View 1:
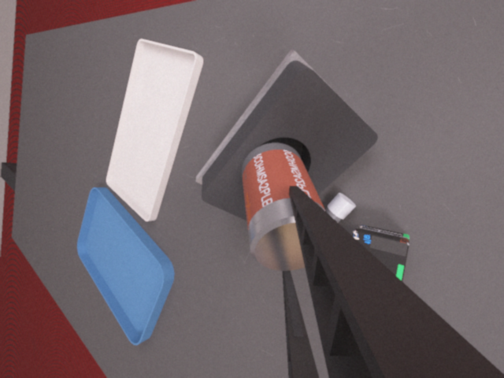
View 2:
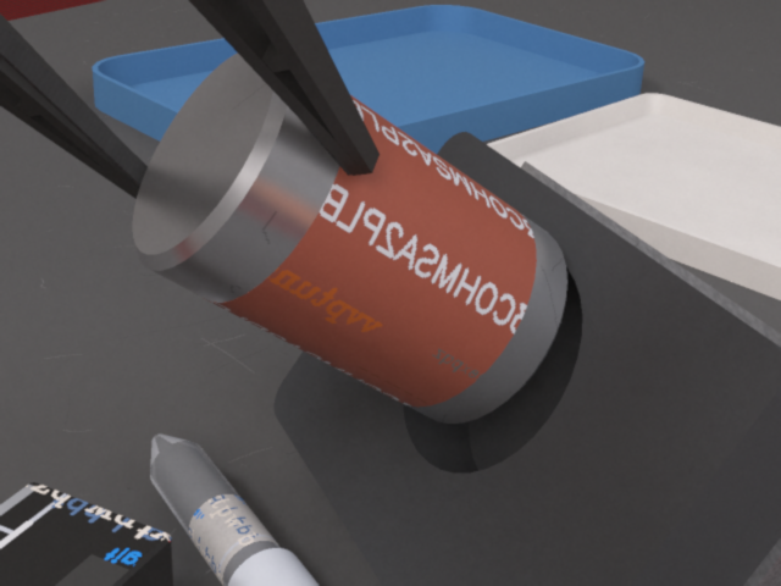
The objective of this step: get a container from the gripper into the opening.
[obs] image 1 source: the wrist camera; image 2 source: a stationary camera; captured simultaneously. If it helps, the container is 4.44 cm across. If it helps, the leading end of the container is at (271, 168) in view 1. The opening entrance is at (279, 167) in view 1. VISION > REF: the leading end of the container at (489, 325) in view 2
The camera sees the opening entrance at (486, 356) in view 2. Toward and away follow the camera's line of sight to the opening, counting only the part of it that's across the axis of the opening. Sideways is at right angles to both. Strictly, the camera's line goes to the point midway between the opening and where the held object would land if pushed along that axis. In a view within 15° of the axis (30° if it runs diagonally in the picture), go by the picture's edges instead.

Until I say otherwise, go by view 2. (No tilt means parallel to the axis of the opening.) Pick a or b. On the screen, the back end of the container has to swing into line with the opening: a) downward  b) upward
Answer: a
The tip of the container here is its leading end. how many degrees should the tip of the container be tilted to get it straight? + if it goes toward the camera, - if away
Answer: -3°
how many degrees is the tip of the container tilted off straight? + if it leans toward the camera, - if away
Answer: +3°
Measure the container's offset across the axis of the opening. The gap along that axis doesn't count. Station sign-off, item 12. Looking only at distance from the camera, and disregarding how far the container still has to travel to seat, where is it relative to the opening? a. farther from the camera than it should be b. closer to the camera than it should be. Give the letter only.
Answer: a
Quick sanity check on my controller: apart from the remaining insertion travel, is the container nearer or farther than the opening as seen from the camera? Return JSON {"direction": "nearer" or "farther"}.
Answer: {"direction": "farther"}
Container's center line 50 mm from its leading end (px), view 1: (285, 217)
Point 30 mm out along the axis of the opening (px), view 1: (290, 192)
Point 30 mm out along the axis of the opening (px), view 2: (378, 298)
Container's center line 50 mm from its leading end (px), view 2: (299, 210)
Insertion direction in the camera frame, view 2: [0.72, 0.39, 0.57]
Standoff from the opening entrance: 0.0013 m
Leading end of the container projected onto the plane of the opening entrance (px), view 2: (493, 327)
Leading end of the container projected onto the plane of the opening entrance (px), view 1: (271, 167)
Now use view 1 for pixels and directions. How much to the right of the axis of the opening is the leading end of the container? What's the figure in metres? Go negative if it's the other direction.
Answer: -0.0057
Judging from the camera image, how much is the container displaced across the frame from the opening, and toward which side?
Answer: 5.7 mm toward the left
